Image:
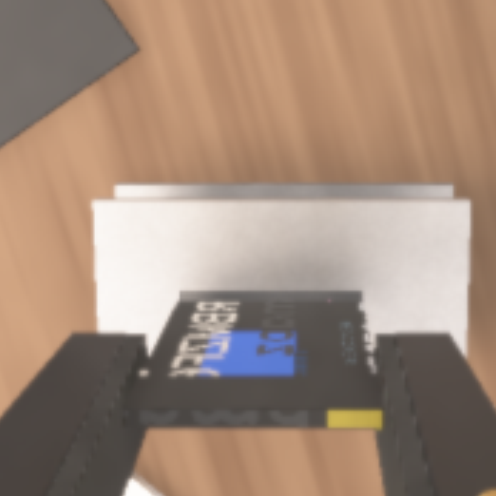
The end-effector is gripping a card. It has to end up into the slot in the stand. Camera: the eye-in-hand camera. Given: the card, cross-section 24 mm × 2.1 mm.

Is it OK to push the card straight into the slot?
Yes. It's lined up and straight, so push it straight in.

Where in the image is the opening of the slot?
(271, 300)

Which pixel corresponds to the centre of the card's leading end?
(270, 307)

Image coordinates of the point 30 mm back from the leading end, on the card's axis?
(254, 409)

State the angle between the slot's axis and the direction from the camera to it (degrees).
18 degrees

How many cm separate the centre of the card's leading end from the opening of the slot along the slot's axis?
0.35 cm
